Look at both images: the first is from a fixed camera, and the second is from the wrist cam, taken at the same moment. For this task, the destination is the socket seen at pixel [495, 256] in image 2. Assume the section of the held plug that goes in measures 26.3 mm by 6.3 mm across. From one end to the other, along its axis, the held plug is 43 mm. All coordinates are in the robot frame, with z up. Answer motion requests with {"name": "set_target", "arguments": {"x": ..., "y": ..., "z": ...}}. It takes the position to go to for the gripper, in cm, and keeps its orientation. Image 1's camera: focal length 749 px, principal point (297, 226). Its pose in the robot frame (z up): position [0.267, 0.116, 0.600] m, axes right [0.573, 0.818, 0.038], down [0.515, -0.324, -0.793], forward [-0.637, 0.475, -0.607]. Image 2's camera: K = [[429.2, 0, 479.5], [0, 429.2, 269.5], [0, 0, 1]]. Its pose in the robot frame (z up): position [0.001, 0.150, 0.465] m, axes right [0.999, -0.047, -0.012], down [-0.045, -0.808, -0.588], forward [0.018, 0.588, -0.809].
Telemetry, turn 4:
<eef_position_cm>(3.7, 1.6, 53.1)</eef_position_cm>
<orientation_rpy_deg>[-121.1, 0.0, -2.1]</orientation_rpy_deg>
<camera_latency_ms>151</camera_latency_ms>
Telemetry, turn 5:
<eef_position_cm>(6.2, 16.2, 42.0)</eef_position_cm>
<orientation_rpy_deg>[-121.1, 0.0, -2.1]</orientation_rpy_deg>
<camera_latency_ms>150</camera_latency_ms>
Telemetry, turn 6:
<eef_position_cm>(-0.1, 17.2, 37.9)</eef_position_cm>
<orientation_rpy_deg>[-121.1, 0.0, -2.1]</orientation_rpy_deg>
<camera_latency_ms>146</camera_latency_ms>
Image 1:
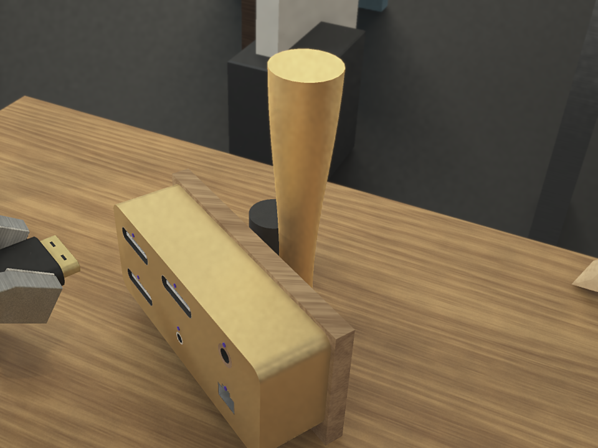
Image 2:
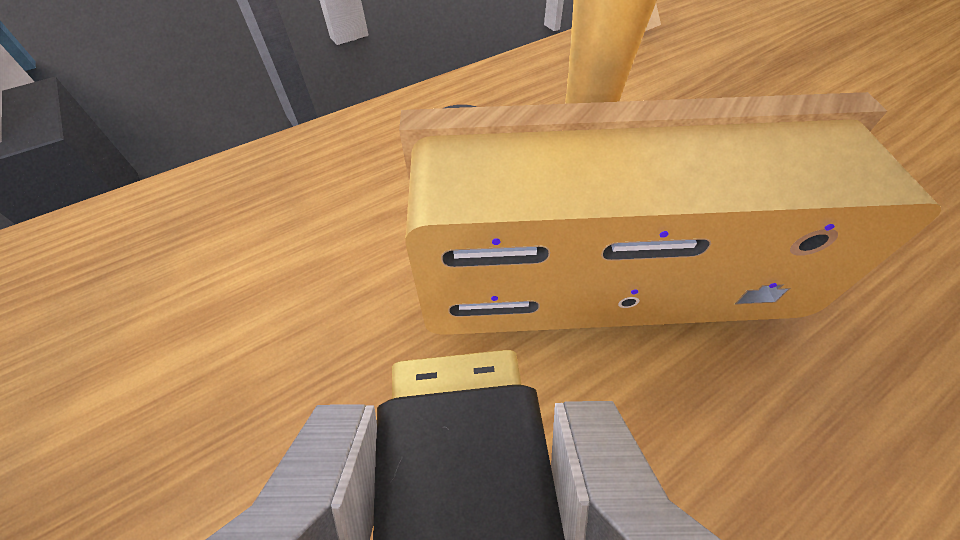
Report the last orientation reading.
[-121.1, 0.0, -2.1]
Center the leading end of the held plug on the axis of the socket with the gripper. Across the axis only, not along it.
{"name": "set_target", "arguments": {"x": 1.0, "y": 17.2, "z": 37.8}}
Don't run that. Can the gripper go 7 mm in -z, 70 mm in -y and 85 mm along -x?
{"name": "set_target", "arguments": {"x": -8.6, "y": 10.2, "z": 37.2}}
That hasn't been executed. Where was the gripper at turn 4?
(3.7, 1.6, 53.1)
